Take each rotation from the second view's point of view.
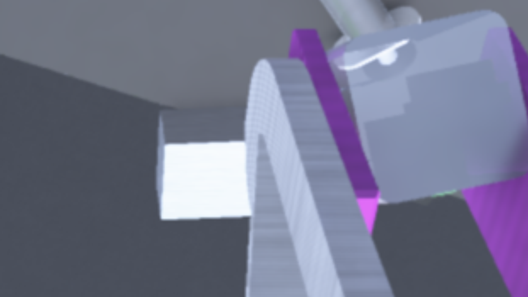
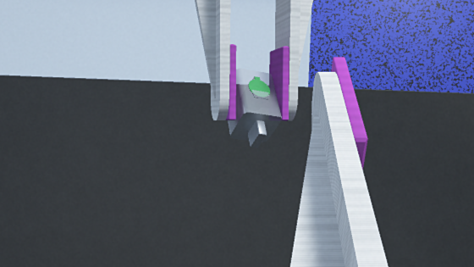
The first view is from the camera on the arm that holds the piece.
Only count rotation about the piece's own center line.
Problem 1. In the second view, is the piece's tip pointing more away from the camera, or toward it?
toward
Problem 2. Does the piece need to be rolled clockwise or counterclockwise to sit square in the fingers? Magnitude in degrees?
11° counterclockwise
